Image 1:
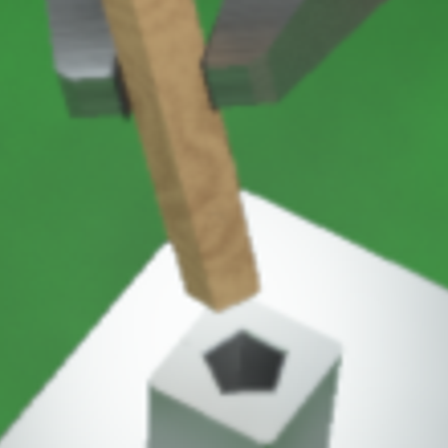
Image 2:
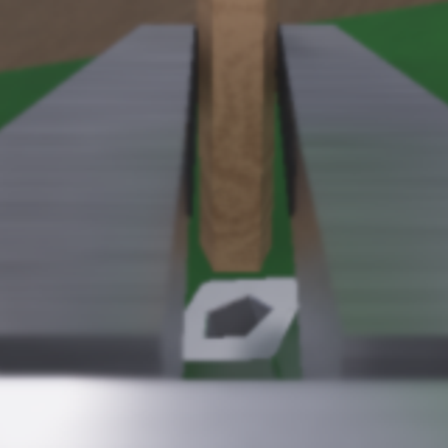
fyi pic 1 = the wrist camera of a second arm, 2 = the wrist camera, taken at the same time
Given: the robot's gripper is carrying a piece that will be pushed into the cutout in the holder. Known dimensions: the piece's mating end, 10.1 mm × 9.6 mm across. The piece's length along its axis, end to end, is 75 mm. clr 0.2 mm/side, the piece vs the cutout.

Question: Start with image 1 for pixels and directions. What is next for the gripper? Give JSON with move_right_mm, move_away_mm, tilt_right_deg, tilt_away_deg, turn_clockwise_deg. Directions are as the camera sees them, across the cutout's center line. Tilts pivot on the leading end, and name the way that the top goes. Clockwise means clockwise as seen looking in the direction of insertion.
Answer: {"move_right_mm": 3.1, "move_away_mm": -2.4, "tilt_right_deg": 15, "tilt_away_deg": -11, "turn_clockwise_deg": 20}

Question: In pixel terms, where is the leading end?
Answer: (227,289)

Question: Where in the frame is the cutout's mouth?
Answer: (245,363)

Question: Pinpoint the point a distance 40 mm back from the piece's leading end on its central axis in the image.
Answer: (153,7)

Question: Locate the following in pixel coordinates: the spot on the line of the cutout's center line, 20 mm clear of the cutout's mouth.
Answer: (255,256)

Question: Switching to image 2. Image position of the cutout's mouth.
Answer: (235,317)

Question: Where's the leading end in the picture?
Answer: (236,254)

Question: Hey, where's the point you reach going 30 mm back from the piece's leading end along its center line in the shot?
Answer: (237,67)

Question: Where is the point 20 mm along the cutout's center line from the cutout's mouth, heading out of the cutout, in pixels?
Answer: (195,199)

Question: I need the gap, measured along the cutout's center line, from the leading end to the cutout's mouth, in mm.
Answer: 11.1 mm

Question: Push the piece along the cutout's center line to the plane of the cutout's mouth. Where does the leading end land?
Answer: (257,319)

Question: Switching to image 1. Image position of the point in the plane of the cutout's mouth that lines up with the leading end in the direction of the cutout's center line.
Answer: (222,346)
